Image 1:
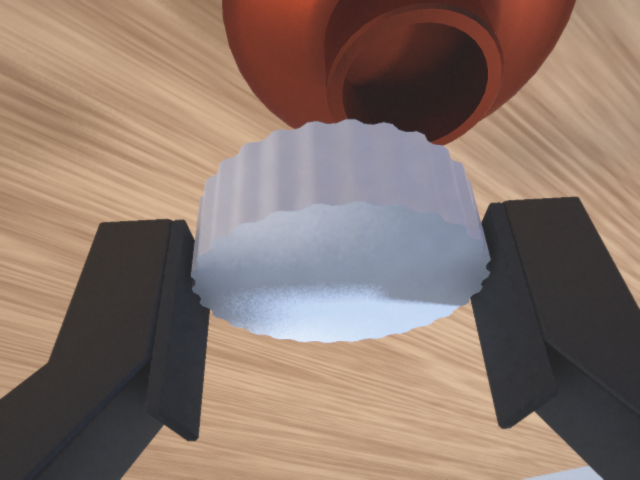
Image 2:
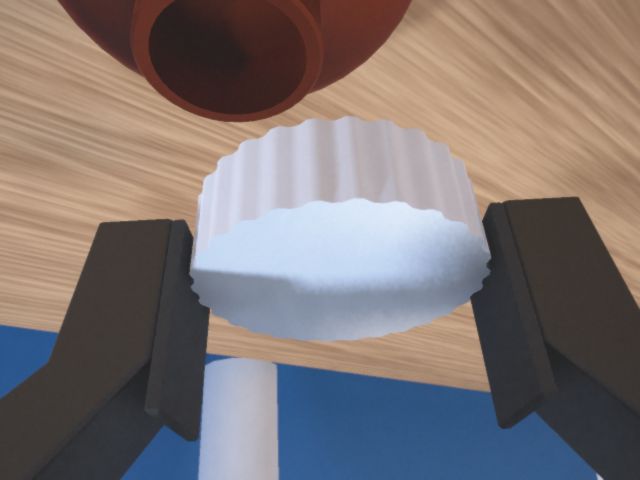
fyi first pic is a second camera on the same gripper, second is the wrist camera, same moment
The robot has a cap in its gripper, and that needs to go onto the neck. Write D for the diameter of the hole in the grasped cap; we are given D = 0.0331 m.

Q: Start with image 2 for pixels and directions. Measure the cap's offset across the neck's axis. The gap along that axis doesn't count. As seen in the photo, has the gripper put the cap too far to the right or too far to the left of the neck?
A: It has put it too far to the right.

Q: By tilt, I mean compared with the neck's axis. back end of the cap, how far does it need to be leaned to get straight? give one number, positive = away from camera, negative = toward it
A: +5°

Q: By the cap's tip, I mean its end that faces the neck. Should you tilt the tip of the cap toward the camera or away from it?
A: toward

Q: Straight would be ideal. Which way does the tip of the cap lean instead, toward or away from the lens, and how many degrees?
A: Away from the lens, 5°
